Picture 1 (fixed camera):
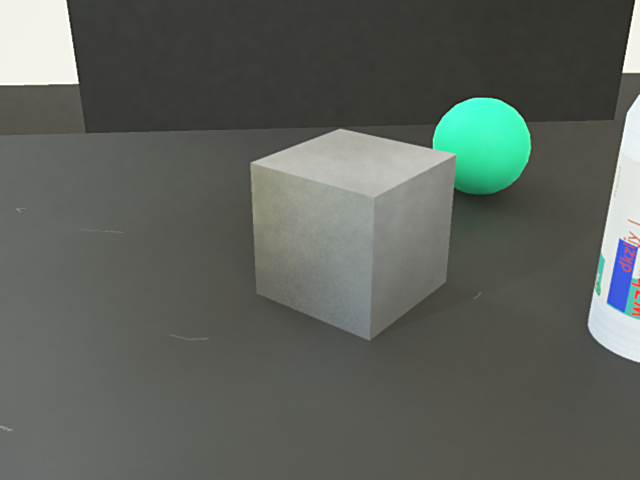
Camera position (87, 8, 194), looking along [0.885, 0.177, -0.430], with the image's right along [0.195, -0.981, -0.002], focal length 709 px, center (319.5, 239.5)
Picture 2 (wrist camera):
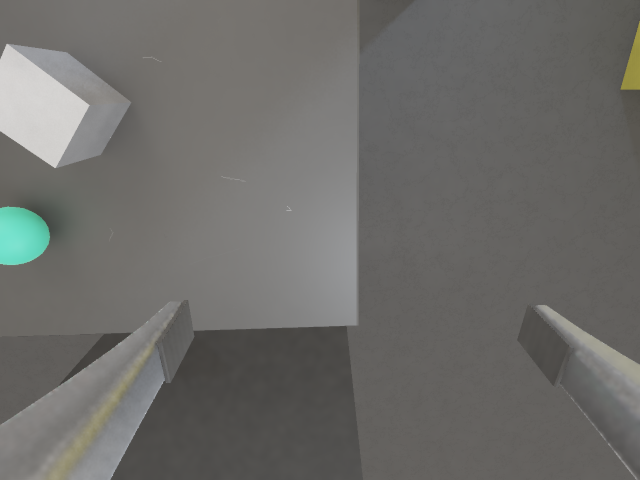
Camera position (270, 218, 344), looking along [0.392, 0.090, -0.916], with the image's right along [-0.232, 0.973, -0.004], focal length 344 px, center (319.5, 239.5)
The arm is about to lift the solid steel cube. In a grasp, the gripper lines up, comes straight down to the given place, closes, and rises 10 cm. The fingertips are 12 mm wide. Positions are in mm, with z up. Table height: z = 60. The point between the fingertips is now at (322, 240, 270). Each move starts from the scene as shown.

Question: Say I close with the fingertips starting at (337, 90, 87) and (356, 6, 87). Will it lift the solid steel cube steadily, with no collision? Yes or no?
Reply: No

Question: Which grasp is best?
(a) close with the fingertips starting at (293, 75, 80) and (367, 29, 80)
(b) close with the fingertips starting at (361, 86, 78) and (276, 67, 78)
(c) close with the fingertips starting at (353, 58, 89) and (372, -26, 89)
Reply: (a)

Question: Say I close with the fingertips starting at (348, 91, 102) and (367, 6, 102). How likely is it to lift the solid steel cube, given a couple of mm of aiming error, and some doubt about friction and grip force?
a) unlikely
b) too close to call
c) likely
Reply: a

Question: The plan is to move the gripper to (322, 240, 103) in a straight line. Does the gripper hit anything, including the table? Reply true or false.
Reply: false

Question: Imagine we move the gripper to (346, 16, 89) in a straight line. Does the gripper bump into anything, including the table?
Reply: Yes

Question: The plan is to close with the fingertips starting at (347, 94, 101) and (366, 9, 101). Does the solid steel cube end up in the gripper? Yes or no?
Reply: No

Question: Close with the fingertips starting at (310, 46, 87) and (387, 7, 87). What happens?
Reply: A finger hits the solid steel cube on the way in.
